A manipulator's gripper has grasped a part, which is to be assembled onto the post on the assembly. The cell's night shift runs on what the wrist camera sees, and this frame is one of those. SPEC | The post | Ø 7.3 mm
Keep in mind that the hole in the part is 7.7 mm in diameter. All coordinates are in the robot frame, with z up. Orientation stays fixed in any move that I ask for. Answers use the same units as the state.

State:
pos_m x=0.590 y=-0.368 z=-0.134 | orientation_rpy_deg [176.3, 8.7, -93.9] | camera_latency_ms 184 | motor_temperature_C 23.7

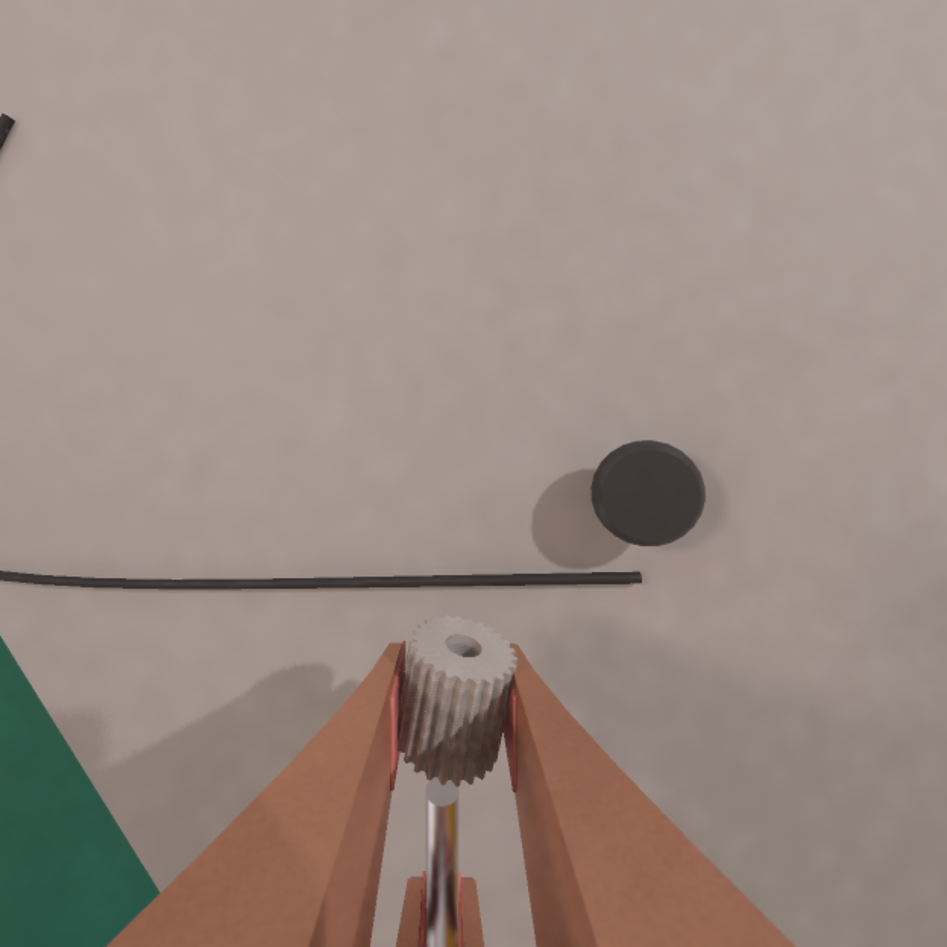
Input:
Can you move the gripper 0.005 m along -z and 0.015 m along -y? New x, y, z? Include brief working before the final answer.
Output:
Now at x=0.590 y=-0.368 z=-0.134
Move by x=0.000 y=-0.015 z=-0.005
x: 0.590 + 0.000 = 0.590
y: -0.368 - 0.015 = -0.383
z: -0.134 - 0.005 = -0.139
Answer: x=0.590 y=-0.383 z=-0.139
